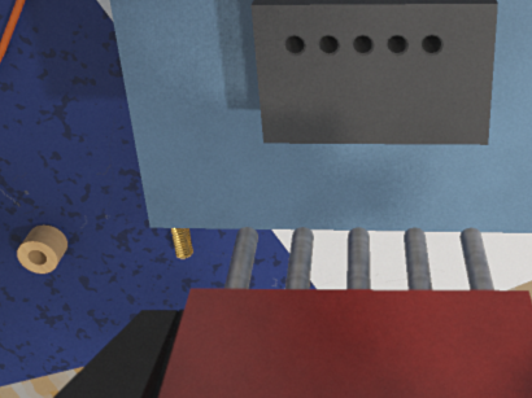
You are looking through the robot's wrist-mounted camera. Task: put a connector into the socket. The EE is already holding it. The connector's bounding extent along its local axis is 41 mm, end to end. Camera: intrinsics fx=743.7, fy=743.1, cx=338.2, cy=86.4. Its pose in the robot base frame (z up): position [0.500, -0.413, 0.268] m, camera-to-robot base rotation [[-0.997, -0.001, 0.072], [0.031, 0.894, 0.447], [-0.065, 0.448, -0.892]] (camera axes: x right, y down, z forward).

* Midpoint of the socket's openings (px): [362, 45]
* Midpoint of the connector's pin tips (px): [358, 236]
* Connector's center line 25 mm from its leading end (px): [358, 373]
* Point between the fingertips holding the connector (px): [358, 328]
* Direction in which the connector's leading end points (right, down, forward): [0.02, -0.44, 0.90]
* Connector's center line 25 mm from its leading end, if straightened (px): [349, 374]
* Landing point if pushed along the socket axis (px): [371, 37]

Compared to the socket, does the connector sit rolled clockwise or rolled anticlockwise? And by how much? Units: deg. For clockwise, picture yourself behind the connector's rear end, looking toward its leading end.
Clockwise, 1°

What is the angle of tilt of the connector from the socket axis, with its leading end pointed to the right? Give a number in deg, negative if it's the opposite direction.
-2

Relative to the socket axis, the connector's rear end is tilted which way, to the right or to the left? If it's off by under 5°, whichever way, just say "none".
none

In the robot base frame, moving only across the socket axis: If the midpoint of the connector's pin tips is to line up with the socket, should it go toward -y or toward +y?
+y

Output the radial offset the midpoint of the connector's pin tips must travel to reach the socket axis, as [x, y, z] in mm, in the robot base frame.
[2.2, 2.1, 0.0]

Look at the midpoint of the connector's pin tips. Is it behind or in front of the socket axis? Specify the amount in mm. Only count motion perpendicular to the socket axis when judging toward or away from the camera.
In front, 2.3 mm

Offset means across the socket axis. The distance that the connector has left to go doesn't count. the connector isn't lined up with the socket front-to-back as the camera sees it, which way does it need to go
back, away from the camera

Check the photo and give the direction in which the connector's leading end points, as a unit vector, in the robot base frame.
[0.04, 0.01, -1.00]

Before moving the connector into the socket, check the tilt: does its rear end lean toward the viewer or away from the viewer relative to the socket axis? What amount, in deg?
Toward, 1°

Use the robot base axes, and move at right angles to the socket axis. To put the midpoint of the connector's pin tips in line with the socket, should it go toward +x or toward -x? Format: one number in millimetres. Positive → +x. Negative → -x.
2.2
